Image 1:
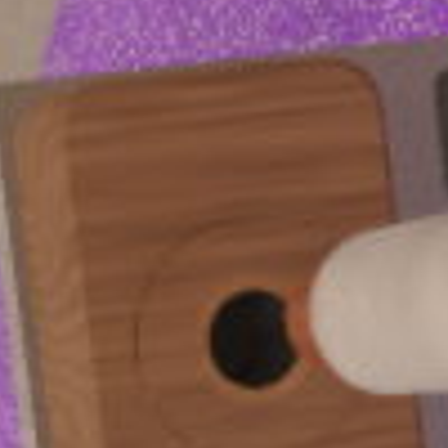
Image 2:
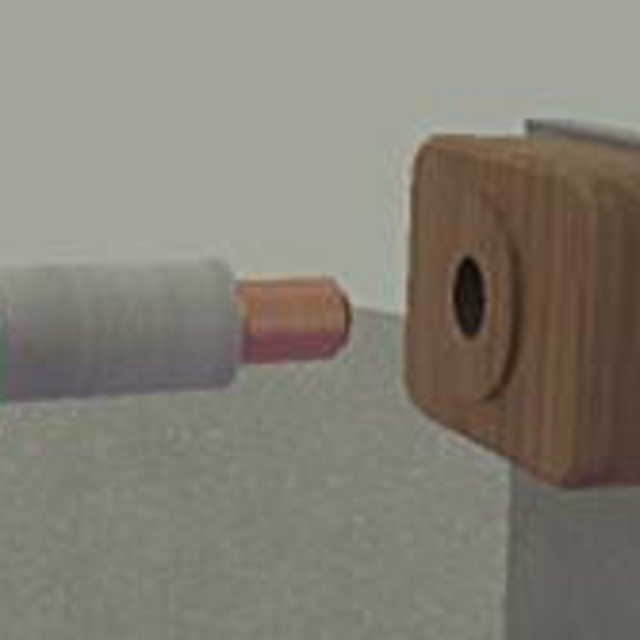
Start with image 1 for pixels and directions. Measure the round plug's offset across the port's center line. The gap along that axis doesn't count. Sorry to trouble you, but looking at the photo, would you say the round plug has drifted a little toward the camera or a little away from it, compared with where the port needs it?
away
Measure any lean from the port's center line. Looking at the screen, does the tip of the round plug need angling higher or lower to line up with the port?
Higher
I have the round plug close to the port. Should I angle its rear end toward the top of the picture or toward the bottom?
Bottom
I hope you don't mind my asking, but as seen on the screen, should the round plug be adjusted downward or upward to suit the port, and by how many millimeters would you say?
Downward, 2.3 mm
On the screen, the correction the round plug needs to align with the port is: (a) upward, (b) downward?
(b) downward
